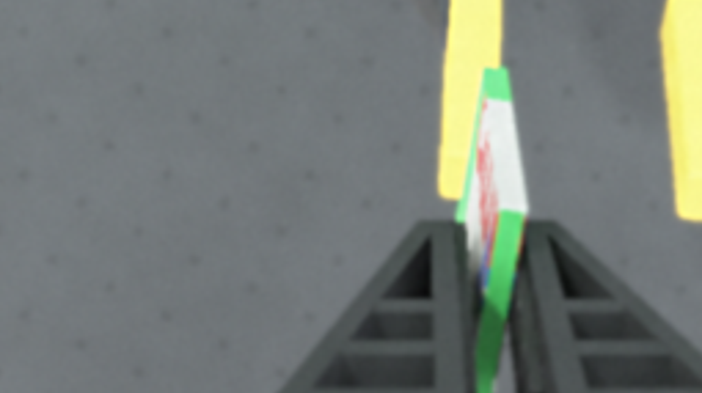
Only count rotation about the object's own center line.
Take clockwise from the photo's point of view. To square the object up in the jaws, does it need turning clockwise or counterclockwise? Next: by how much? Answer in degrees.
counterclockwise, 9°
